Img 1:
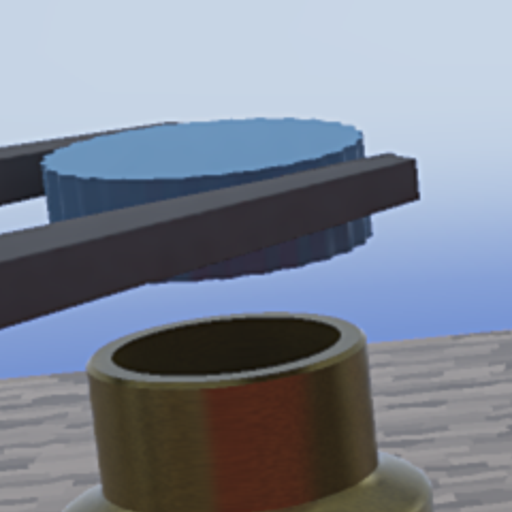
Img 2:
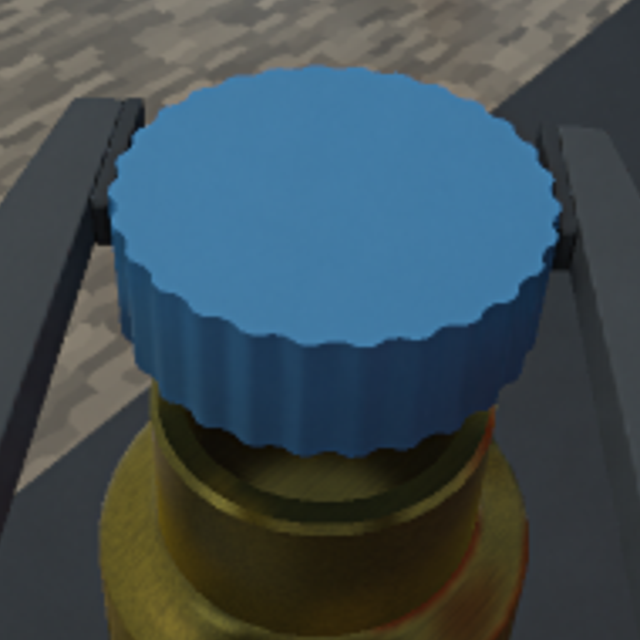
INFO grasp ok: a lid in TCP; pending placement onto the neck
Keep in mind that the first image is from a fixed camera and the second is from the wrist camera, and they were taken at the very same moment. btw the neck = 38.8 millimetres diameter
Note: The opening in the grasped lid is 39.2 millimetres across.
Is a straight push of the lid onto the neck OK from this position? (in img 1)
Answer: Yes. It's lined up and straight, so guide it straight on.
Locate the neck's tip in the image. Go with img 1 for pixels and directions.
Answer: (227, 345)
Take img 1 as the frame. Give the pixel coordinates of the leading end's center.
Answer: (215, 246)
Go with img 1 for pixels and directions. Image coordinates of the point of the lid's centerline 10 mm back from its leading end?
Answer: (207, 175)
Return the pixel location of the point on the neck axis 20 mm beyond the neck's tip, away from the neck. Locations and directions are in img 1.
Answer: (211, 205)
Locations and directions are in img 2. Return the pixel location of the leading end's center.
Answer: (331, 288)
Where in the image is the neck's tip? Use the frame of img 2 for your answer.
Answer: (325, 381)
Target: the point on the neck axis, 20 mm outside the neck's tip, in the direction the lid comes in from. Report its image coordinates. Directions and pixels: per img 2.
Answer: (333, 247)
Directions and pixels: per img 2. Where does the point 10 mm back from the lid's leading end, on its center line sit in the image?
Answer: (335, 215)
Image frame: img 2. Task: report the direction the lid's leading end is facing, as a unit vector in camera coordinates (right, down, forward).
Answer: [-0.07, 0.81, 0.58]
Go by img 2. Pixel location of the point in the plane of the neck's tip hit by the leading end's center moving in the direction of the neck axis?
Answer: (325, 382)
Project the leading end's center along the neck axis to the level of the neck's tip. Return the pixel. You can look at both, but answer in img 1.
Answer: (226, 345)
